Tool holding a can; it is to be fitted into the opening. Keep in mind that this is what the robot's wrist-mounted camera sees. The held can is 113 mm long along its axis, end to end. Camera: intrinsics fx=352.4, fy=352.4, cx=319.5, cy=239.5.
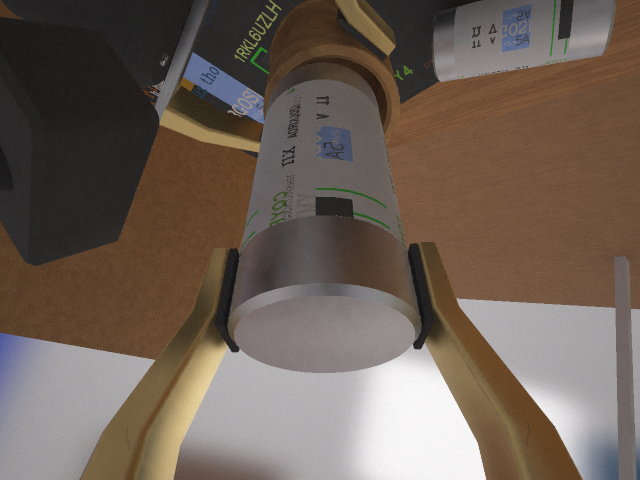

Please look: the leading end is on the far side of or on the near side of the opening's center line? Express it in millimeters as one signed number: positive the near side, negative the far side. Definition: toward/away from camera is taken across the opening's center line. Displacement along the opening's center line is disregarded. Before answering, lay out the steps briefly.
Leading end at (322, 117), opening at (331, 116)
Gap along the axis ≈ 2.1 mm
Pushed straight in, it lands at (322, 114)
Its miss has a component of 2.5 px to the near side
Scale that way ≈ 1.87 px/mm
Offset = 2.5 / 1.87 = 1.3 mm
Answer: 1.3

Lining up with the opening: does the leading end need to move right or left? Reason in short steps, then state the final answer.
Leading end at (322, 117), opening at (331, 116)
Gap along the axis ≈ 2.1 mm
Pushed straight in, it lands at (322, 114)
Its miss has a component of 8.9 px left
Scale that way ≈ 2.07 px/mm
Offset = 8.9 / 2.07 = 4.3 mm
Answer: Right

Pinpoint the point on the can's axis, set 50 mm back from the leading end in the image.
(323, 187)

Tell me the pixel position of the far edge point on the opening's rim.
(332, 161)

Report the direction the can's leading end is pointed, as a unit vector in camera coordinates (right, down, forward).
[0.00, -0.77, 0.64]

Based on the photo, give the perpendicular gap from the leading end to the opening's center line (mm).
4.5 mm
